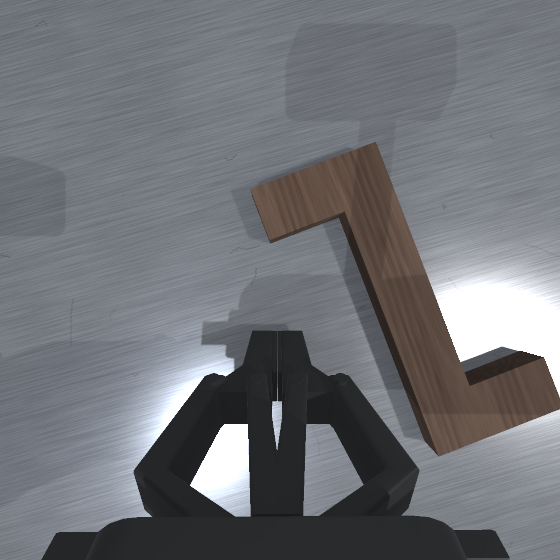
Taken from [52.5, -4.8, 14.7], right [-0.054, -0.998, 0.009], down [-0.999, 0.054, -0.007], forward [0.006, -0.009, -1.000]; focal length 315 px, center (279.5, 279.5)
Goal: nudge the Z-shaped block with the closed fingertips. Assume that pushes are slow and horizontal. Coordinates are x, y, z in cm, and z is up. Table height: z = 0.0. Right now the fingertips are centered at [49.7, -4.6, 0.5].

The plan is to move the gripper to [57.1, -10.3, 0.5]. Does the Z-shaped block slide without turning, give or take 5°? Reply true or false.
false

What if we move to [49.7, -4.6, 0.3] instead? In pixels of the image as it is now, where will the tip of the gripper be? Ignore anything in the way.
[277, 343]
